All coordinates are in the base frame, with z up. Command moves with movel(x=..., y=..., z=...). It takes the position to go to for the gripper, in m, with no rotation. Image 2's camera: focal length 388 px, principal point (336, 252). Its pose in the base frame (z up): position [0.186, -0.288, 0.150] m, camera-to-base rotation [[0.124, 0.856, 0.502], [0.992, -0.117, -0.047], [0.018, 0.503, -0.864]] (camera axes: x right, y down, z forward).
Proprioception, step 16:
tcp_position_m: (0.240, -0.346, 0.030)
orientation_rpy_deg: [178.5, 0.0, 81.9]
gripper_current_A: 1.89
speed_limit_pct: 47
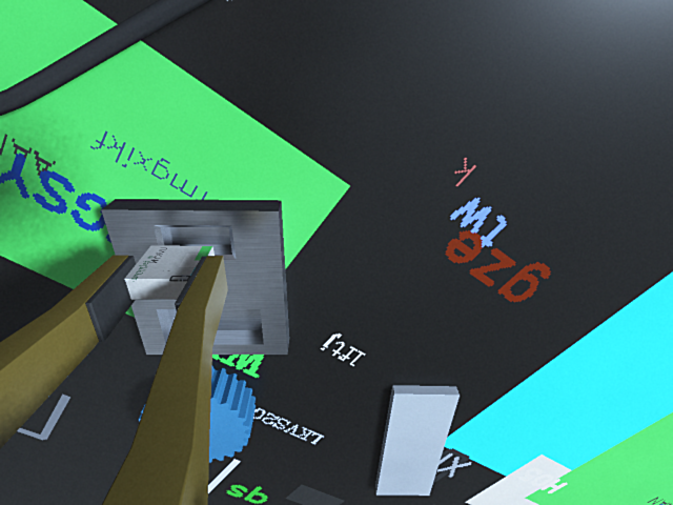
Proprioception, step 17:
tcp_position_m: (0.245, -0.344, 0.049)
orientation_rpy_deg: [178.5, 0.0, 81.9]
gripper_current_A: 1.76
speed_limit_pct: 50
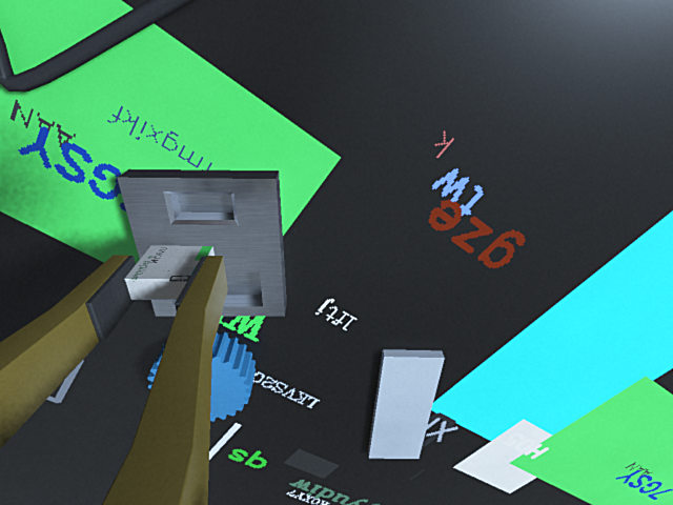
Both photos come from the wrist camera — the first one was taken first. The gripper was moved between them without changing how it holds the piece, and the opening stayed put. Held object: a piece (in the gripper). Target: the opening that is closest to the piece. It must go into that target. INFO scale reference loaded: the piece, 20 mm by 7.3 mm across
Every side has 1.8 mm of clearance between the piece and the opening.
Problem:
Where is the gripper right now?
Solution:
(0.245, -0.344, 0.049)

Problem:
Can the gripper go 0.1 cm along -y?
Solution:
movel(x=0.245, y=-0.345, z=0.049)

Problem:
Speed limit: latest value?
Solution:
50%

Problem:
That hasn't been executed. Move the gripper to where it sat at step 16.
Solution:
movel(x=0.240, y=-0.346, z=0.030)
